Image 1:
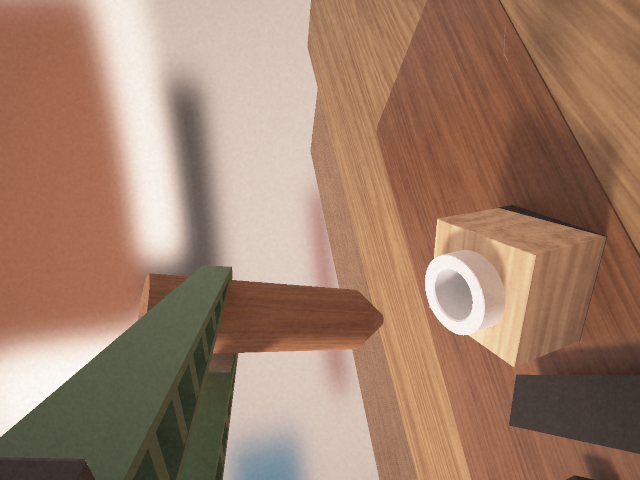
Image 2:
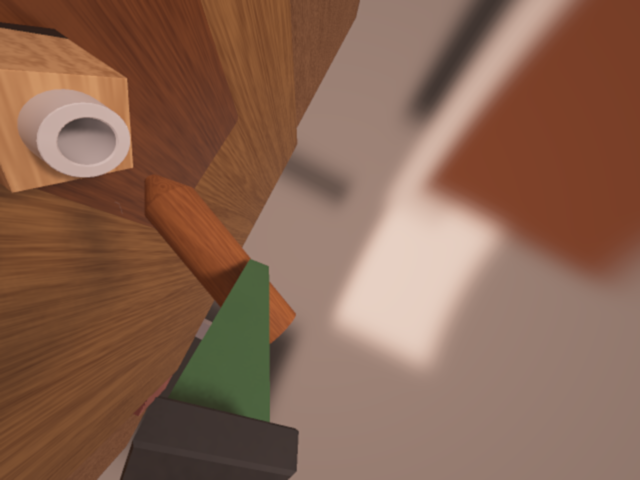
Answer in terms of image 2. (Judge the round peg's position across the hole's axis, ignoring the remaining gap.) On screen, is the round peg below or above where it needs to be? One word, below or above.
above
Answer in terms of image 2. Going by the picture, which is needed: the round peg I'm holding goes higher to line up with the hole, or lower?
lower
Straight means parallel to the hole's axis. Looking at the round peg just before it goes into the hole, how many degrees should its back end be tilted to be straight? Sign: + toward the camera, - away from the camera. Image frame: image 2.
+12°
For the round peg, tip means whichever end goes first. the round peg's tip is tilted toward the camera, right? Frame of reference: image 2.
yes
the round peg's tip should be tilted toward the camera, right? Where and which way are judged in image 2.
no
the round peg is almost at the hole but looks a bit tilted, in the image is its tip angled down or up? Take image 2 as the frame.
its tip is angled up.
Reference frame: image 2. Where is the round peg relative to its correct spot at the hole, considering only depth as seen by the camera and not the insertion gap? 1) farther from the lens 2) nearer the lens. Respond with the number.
2
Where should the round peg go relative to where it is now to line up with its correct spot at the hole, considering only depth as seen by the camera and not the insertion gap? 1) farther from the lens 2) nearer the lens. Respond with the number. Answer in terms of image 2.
1
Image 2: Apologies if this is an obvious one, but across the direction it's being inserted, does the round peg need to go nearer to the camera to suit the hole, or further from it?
further
